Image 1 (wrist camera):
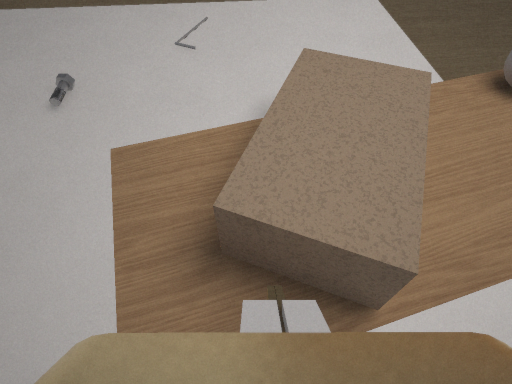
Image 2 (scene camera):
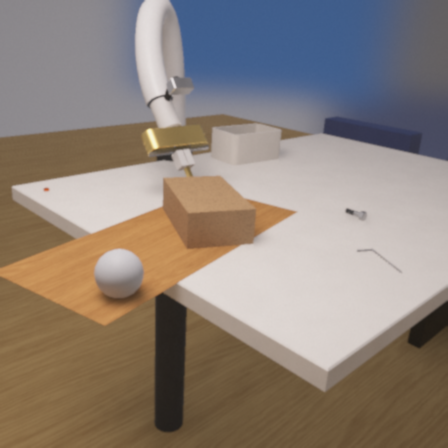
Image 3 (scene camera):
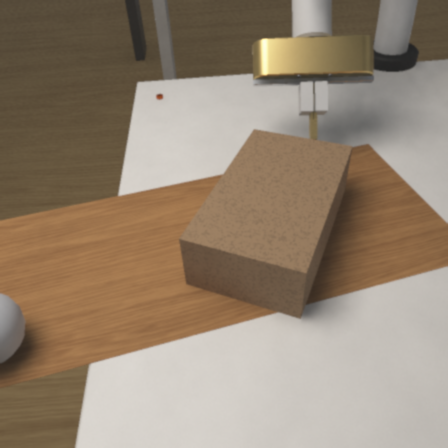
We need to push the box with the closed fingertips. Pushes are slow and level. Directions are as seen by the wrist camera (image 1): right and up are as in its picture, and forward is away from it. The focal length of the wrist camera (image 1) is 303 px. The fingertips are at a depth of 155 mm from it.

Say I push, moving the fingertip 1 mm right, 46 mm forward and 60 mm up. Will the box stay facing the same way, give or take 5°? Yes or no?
No
